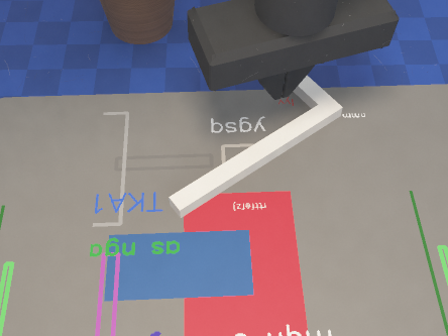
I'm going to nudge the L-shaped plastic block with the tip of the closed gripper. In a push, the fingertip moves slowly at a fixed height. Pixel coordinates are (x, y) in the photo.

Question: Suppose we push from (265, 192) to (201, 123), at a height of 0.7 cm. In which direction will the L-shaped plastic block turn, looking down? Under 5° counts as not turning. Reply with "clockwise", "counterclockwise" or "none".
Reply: clockwise
